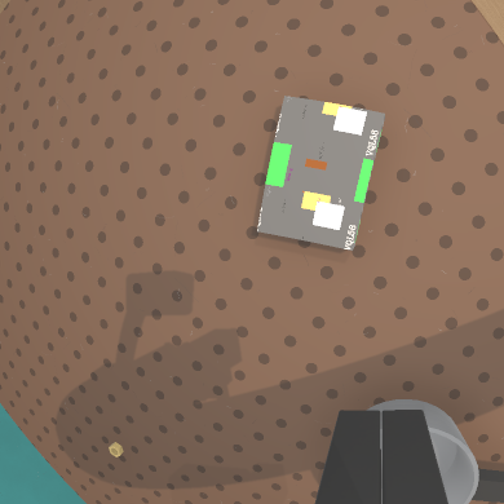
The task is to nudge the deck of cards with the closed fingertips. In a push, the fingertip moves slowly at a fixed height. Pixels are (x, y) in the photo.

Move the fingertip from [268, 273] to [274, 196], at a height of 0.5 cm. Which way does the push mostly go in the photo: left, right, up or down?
up

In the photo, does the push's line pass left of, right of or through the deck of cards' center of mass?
Left of it

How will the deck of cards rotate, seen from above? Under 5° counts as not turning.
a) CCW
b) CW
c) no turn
b
